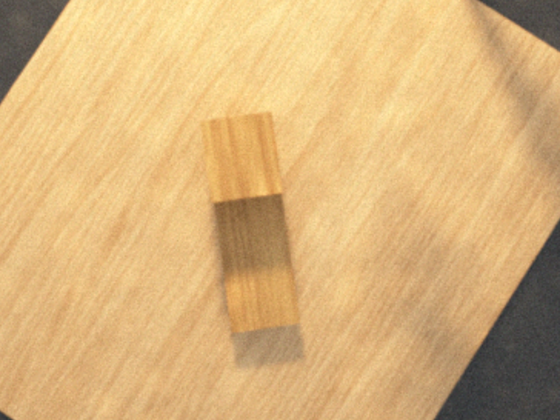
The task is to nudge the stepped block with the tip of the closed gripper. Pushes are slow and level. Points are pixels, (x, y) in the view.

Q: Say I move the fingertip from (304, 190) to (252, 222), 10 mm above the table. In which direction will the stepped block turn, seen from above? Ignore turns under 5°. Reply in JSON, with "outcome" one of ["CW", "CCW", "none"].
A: {"outcome": "CW"}
